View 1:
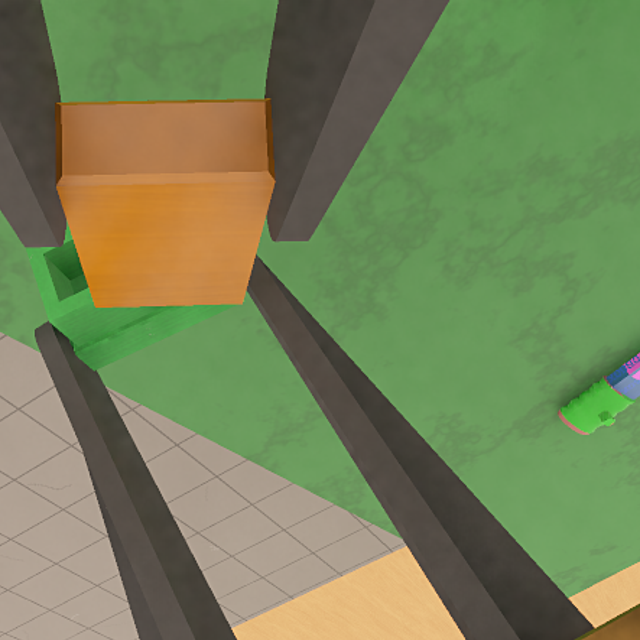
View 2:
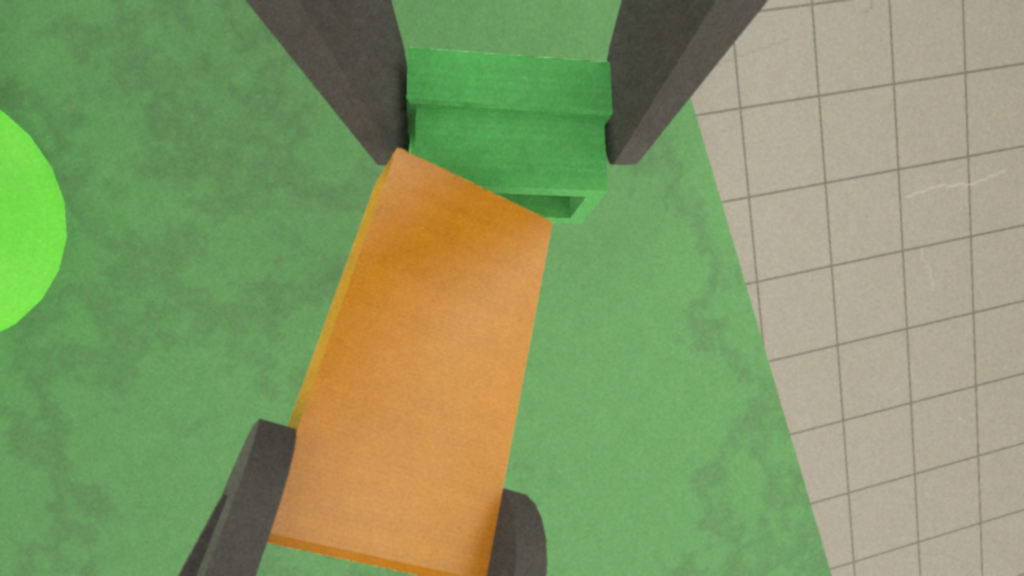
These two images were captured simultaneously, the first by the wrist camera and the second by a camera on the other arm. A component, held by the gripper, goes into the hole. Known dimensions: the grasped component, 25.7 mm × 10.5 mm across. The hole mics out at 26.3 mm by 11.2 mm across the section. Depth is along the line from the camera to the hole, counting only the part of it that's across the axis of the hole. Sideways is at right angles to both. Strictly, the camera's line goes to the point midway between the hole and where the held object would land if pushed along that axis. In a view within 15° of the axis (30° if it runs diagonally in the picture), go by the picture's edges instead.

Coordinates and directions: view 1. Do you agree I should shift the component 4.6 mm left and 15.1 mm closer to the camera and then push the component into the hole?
No. That move goes the wrong way. Tilt the component's back end 9.9° left and 15.9° farther from the camera, pivoting on its tip. Turn it 18.9° counterclockwise, as seen from its back end. Shift the component 4.6 mm left and 15.1 mm farther from the camera. Then push it straight in.
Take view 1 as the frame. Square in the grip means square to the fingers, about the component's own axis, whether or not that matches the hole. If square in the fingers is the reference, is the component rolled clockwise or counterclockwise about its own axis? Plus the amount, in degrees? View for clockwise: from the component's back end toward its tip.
0.0°
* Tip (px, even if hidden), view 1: [168, 278]
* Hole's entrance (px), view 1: [112, 247]
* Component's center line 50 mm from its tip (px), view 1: [164, 146]
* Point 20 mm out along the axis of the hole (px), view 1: [68, 193]
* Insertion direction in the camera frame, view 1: [0.27, 0.27, 0.93]
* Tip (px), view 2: [465, 198]
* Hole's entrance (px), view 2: [506, 205]
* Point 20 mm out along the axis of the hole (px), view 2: [508, 315]
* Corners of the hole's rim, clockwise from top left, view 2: [432, 190], [585, 196], [570, 218], [431, 213]
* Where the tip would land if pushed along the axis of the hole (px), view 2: [465, 172]
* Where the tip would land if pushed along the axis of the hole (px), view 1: [175, 288]
